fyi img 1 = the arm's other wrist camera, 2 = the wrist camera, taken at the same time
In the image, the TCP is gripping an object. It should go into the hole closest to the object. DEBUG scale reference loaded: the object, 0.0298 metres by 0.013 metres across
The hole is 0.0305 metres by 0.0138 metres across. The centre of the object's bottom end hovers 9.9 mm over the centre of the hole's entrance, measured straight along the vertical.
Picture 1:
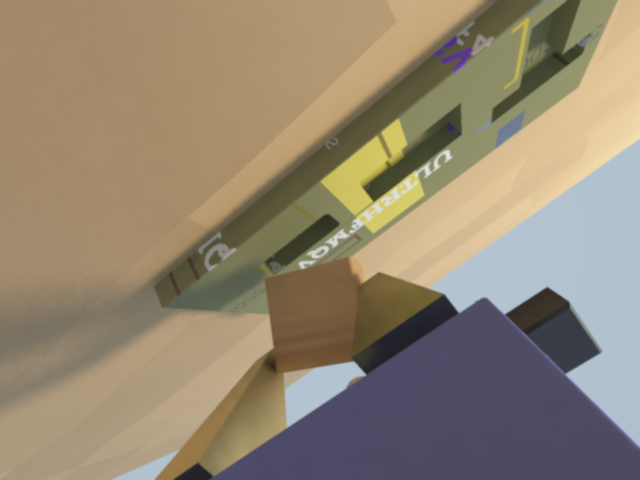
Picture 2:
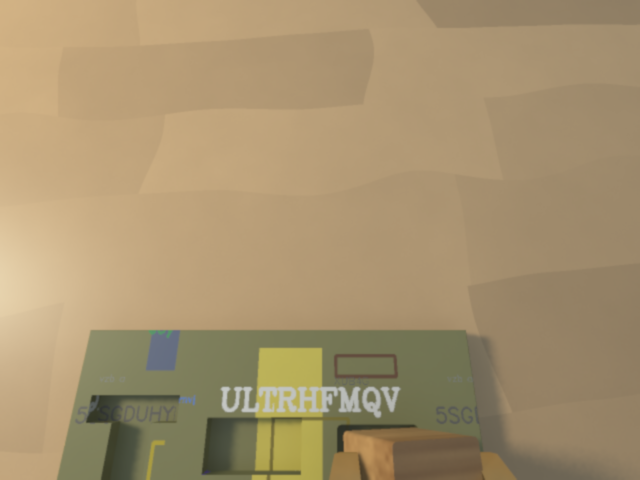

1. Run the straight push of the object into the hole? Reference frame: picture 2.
No. Tilt the object's back end 23° to the left, pivoting on its leading end. Then push it straight in.
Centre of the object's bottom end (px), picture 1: (313, 270)
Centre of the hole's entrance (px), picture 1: (298, 246)
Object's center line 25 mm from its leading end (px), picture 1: (326, 350)
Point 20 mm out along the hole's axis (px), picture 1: (329, 296)
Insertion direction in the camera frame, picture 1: [-0.50, -0.77, 0.40]
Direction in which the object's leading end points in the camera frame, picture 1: [-0.17, -0.95, 0.28]
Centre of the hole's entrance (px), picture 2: (378, 445)
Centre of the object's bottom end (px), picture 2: (383, 450)
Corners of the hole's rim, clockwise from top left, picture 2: (336, 424), (418, 424), (422, 467), (337, 467)
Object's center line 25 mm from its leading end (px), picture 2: (430, 463)
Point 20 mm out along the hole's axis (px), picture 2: (388, 456)
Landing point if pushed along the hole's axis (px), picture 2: (378, 445)
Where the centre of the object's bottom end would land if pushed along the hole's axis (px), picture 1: (298, 246)
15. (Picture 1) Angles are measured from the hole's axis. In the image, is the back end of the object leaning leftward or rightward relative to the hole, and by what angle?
Leftward, 22°
